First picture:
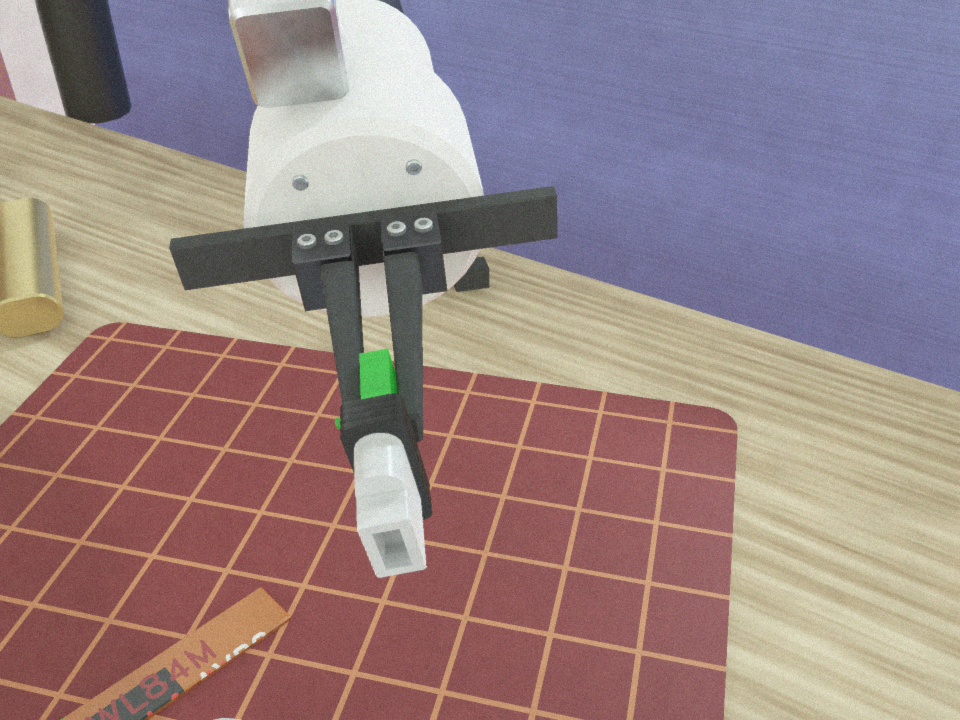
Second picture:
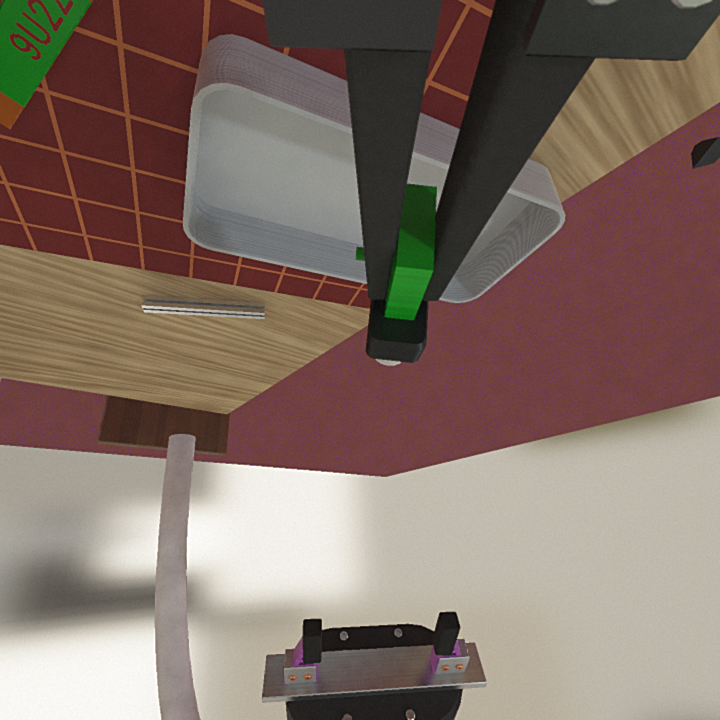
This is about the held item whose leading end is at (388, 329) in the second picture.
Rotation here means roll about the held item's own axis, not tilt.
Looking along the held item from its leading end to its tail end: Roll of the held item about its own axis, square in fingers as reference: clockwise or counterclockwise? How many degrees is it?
Counterclockwise, 5°
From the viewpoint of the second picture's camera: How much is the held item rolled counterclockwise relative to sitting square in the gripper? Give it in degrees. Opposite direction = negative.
-5
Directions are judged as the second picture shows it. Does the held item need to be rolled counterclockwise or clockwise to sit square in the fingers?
Counterclockwise
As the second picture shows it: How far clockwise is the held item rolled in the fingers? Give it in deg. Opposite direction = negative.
5
